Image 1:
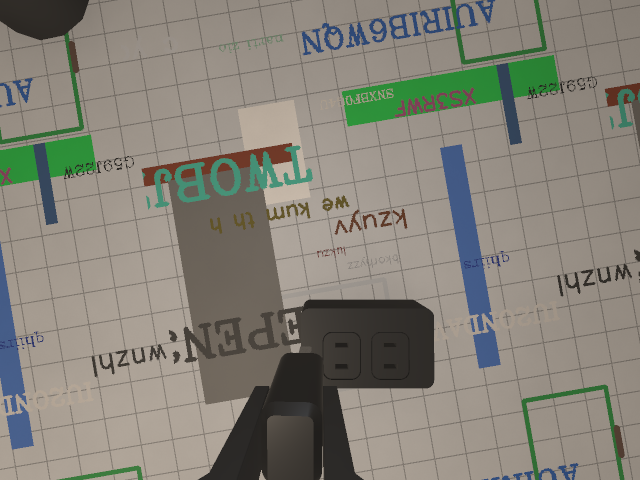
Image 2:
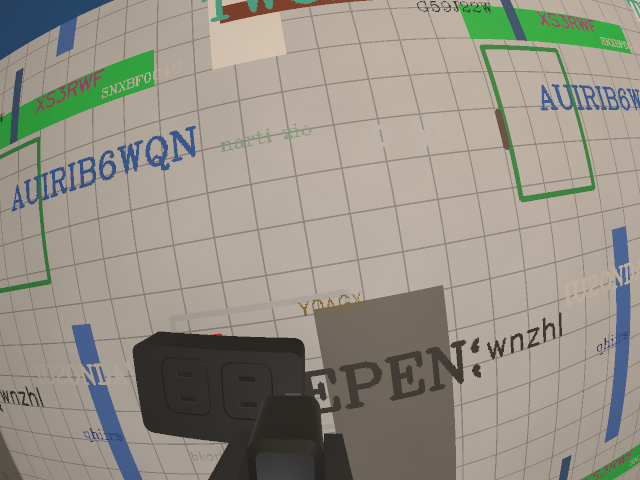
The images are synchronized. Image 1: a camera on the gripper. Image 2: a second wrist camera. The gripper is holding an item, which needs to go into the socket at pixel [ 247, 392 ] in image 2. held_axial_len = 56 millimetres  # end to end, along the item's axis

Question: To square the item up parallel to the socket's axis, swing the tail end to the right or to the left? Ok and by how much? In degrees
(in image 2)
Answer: left, 1°
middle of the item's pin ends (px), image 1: [305, 358]
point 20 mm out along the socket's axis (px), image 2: [237, 413]
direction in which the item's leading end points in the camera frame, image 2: [-0.03, 0.05, 1.00]
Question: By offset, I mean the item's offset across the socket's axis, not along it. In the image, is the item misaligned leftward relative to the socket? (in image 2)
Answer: No
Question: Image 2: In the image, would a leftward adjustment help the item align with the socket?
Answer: Yes
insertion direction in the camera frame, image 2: [0.00, -0.01, 1.00]
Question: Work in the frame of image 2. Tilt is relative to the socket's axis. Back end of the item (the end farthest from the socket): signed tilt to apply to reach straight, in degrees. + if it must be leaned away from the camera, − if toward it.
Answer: 4°
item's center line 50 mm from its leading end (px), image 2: [287, 476]
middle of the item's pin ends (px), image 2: [293, 408]
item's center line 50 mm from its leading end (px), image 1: [292, 436]
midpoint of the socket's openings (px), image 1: [341, 355]
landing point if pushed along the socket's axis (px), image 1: [306, 351]
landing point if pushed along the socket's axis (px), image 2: [294, 399]
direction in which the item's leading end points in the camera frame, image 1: [0.03, -0.05, 1.00]
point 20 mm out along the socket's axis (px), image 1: [345, 374]
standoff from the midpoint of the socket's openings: 8.8 mm
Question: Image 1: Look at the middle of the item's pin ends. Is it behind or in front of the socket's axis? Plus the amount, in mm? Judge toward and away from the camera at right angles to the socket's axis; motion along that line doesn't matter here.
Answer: in front, 3.4 mm
